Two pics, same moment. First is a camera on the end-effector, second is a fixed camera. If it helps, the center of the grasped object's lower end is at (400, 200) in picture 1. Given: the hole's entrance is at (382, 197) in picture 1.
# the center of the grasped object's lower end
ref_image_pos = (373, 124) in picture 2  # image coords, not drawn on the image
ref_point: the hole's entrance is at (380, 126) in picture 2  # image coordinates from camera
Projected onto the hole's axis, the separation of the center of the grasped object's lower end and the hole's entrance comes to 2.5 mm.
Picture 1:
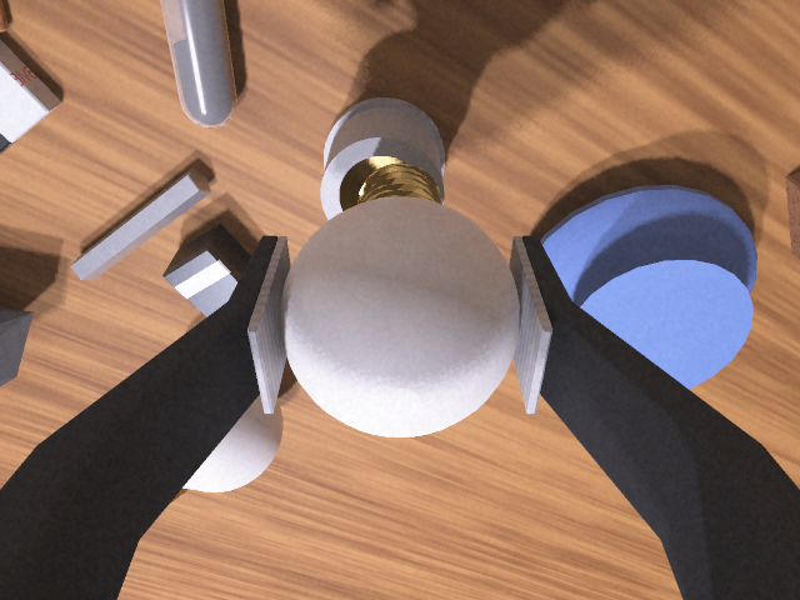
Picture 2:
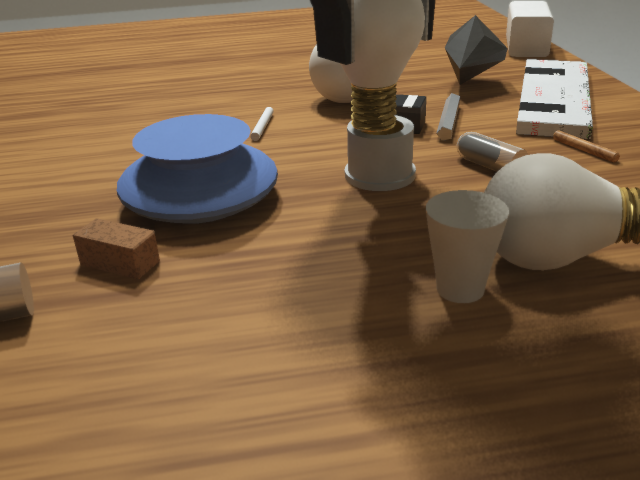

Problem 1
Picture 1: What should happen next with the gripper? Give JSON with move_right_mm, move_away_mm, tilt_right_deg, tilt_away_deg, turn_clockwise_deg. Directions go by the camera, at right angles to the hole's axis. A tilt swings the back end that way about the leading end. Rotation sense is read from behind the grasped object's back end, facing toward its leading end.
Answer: {"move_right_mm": -5.4, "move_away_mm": 0.3, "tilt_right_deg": 0, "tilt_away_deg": 0, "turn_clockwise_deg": 0}
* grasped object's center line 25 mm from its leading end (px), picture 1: (400, 242)
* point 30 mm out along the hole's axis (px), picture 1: (379, 247)
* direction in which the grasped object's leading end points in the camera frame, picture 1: [0.00, -0.59, 0.81]
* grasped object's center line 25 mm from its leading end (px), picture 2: (373, 82)
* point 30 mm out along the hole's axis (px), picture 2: (380, 75)
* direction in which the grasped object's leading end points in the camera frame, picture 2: [0.04, 0.85, 0.52]
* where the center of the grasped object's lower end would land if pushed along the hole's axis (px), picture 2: (373, 128)
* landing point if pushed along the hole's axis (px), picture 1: (400, 197)

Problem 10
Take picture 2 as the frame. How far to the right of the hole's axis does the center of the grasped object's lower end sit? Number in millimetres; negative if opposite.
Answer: -3.8

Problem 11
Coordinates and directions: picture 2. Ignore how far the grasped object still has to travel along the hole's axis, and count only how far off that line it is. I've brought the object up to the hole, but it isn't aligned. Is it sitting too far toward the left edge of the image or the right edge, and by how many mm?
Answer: The left edge, 3.8 mm
